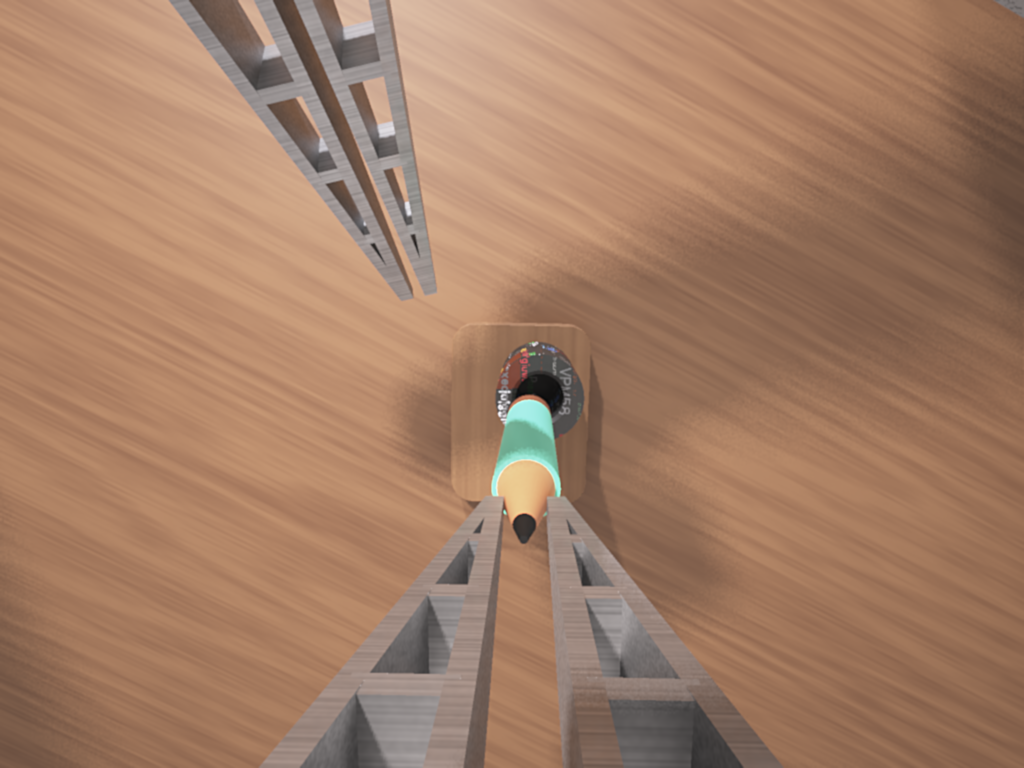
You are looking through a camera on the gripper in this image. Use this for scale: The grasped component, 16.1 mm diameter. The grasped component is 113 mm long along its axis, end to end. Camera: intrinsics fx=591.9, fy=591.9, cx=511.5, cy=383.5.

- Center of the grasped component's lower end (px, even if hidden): [529, 415]
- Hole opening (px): [539, 398]
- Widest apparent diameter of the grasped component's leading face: 38 px
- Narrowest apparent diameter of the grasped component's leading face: 37 px
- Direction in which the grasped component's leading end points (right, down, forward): [0.04, -0.15, 0.99]
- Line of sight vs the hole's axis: 11°
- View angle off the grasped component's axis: 12°
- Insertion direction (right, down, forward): [0.02, -0.16, 0.99]
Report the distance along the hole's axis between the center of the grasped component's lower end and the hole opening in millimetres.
Hard to tell when looking along the axis: about 0 to 20 mm. A side view would help.
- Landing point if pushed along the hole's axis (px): [529, 409]
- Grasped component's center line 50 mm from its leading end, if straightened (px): [530, 453]
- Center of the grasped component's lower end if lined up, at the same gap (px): [540, 404]
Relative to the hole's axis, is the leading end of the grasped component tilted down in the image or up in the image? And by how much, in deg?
Down, 1°
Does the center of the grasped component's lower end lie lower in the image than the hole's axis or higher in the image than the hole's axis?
Lower
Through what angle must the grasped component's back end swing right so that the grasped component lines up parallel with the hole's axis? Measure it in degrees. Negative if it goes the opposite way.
1
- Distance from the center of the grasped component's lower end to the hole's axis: 6 mm
